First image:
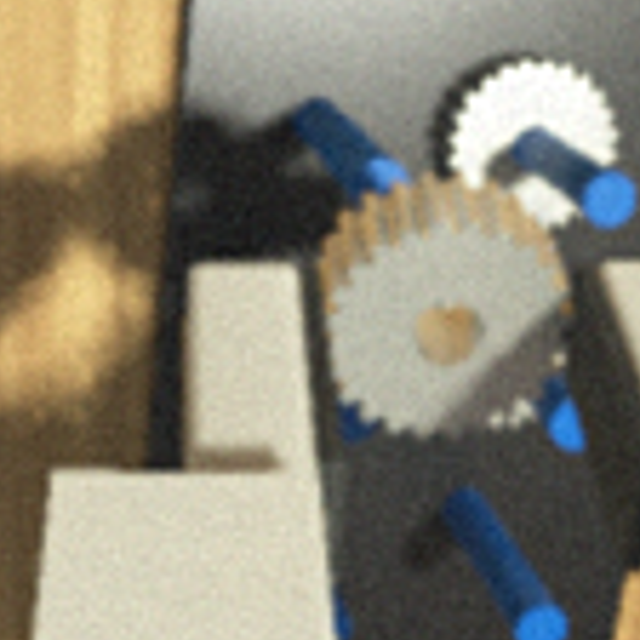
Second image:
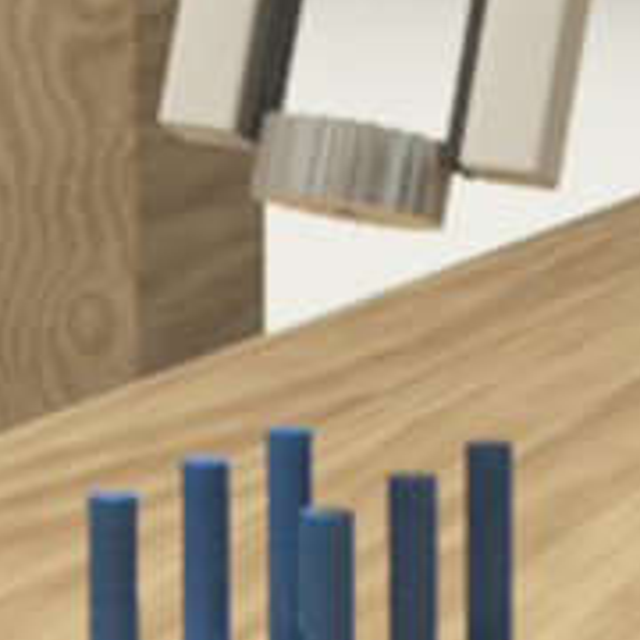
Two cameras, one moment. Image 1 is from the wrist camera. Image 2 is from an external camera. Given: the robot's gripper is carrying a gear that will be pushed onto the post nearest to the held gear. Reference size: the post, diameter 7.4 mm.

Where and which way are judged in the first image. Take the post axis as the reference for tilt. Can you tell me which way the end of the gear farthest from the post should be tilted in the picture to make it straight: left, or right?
Right
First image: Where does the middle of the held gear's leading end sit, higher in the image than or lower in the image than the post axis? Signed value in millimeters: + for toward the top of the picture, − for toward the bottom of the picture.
-0.7
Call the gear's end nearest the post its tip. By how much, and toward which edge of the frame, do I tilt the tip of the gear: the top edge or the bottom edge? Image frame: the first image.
15° toward the bottom edge
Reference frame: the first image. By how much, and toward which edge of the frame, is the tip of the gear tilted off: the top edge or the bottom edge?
15° toward the top edge
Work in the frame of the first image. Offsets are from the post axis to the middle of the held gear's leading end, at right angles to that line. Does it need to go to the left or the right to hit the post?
right
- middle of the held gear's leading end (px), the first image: x=435, y=280
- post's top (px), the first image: x=380, y=186
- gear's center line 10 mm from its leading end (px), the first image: x=446, y=329
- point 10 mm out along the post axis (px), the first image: x=397, y=204
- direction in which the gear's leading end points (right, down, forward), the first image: [0.00, -0.44, 0.90]
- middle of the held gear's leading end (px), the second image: x=347, y=212
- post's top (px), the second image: x=327, y=512
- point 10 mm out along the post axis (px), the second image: x=327, y=439
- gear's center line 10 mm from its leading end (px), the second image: x=359, y=140
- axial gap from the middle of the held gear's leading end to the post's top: 41.4 mm
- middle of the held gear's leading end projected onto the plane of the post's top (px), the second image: x=349, y=512
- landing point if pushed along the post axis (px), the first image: x=358, y=192
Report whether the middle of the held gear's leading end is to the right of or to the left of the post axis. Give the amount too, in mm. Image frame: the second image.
right, 3.0 mm
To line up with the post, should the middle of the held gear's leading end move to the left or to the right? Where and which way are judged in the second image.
left
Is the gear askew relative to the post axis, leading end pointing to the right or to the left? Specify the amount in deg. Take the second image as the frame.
left, 10 degrees
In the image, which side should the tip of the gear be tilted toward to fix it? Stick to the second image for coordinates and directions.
Right
